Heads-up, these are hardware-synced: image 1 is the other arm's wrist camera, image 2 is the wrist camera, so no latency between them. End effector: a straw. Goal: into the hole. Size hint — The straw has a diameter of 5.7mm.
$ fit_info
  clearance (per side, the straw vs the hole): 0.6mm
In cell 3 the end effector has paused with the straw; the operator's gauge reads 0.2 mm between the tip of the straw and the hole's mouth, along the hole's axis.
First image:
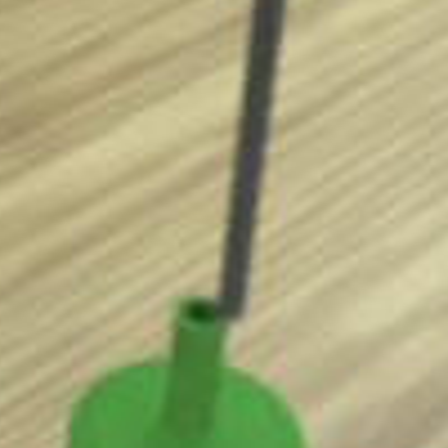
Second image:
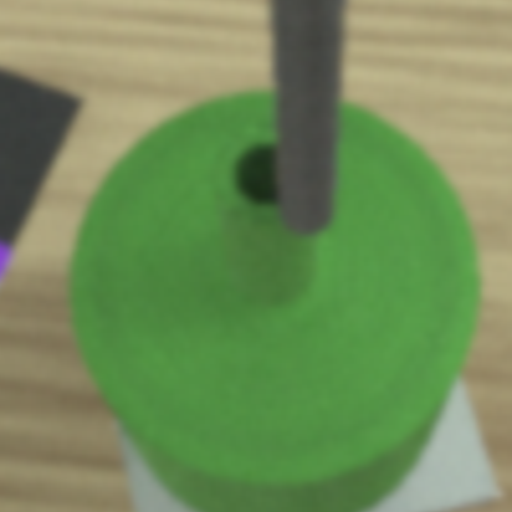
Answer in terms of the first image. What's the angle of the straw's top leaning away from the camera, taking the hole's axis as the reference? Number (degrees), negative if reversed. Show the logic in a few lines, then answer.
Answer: Tip at (230, 311)
50 mm back along its center line: (256, 100)
If it were straight, that would be at (259, 102)
The difference has a component of 1.1 px further from the camera
At about 3.12 px/mm, that's 1.1 / 3.12 = 0.4 mm
Its top leans asin(0.4 / 50) = 0° that way
Answer: 0
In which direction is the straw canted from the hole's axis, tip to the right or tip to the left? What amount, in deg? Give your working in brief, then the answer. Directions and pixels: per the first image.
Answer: Tip at (230, 311)
50 mm back along its center line: (256, 100)
If it were straight, that would be at (259, 102)
The difference has a component of 3.1 px to the left
At about 5.73 px/mm, that's 3.1 / 5.73 = 0.5 mm
Its top leans asin(0.5 / 50) = 1° that way, so its tip points to the right
Answer: Right, 1 degree
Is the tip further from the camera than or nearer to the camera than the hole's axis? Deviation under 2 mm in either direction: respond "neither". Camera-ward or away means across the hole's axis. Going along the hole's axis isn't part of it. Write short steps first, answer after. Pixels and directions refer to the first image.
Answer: The first image: tip at (230, 311), hole at (201, 312)
The second image: tip at (307, 209), hole at (266, 173)
Let g be the gap along the axis, d the offset away from the first image's camera, and s the offset to the right in the first image
s ≈ 5.5 mm
In the first image it looks 1.0 mm out along the axis: 0.74 g + 0.67 d - 0.01 s = 1.0
In the second image it looks 3.8 mm across the axis (right is positive): 0.88 d + 0.47 s = 3.8
Solving: g = 0.2 mm, d = 1.4 mm
Answer: neither
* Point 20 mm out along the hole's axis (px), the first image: (211, 234)
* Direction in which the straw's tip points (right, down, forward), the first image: [0.01, 0.78, 0.62]
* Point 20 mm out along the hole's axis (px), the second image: (260, 94)
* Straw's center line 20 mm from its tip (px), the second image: (307, 132)
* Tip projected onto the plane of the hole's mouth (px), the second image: (307, 210)
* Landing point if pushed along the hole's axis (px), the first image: (230, 311)
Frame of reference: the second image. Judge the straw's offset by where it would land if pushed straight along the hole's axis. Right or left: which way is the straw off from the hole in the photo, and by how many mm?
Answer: Right, 4.0 mm
